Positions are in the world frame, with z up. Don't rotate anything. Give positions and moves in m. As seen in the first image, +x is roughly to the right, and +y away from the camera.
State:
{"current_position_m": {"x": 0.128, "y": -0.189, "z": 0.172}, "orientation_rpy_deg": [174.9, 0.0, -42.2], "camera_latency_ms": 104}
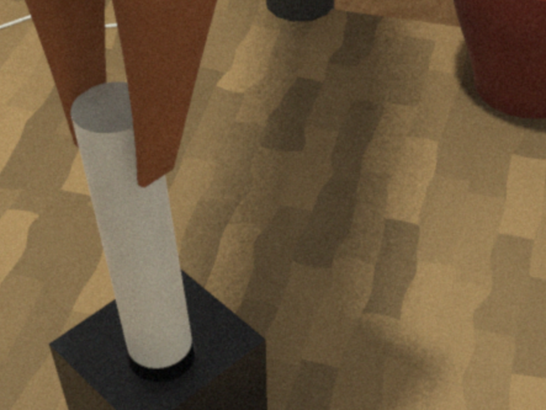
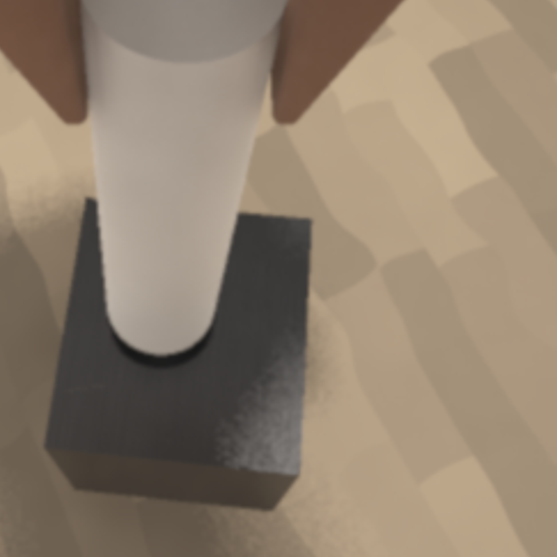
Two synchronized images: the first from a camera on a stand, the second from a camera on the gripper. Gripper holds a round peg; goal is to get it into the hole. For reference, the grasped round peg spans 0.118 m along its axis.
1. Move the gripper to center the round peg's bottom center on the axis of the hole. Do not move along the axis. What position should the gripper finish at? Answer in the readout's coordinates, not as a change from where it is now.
{"x": 0.128, "y": -0.189, "z": 0.172}
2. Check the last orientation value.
[174.9, 0.0, -42.2]
